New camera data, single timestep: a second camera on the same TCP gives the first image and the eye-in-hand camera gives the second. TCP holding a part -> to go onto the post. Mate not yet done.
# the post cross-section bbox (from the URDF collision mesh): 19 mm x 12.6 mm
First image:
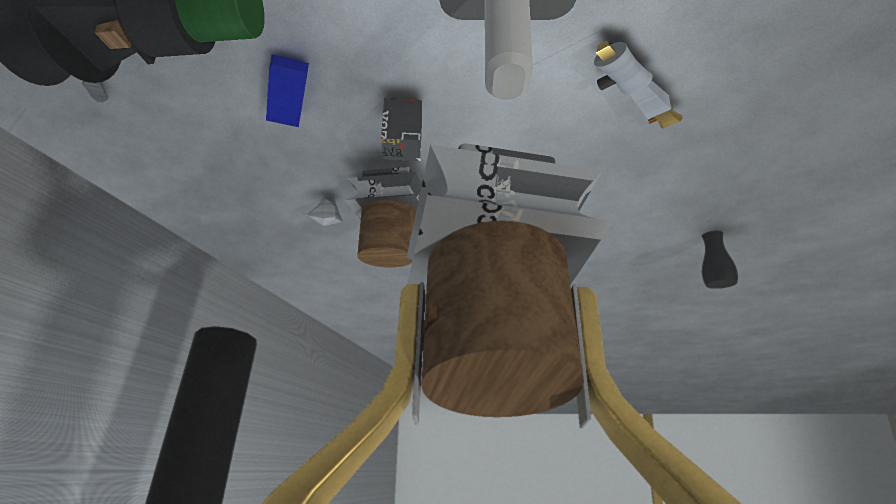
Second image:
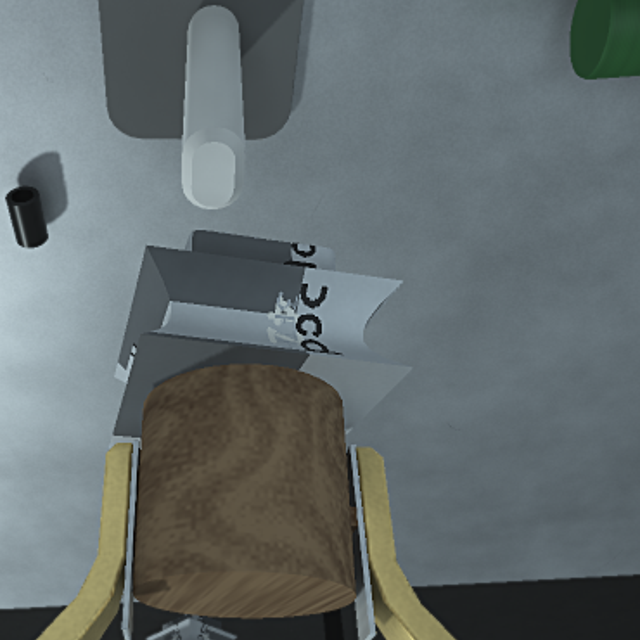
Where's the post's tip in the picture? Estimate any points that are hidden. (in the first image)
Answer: (508, 82)
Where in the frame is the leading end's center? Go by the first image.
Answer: (493, 192)
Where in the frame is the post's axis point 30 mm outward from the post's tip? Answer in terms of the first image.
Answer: (511, 177)
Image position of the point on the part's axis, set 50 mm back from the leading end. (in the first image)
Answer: (501, 379)
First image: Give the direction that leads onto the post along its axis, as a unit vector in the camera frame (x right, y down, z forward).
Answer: [0.02, -0.93, 0.38]
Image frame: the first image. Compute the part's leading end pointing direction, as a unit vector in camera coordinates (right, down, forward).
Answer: [0.02, -0.80, 0.60]
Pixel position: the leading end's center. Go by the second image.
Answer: (240, 290)
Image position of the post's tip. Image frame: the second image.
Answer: (213, 175)
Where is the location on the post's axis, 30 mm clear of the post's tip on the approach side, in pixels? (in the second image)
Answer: (213, 273)
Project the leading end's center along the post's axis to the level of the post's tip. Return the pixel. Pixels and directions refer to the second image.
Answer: (236, 175)
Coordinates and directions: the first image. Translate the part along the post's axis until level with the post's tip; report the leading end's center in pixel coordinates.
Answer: (491, 82)
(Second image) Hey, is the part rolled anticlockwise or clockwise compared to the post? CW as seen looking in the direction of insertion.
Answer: clockwise
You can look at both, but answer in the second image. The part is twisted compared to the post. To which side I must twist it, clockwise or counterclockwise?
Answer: Counterclockwise
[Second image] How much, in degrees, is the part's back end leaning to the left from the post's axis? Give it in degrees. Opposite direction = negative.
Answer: +1
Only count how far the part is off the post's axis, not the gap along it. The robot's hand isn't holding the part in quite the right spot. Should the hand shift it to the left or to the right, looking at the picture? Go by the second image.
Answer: It should shift it to the left.
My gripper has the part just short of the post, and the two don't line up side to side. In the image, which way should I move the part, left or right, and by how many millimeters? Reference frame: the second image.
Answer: Left, 4.7 mm
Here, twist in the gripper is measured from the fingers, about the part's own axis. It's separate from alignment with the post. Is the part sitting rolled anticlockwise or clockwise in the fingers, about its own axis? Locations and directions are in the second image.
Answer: clockwise
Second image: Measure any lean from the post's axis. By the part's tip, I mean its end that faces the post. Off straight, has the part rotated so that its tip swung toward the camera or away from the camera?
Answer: Toward the camera
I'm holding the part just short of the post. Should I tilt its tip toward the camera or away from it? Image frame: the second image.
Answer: Away from the camera.
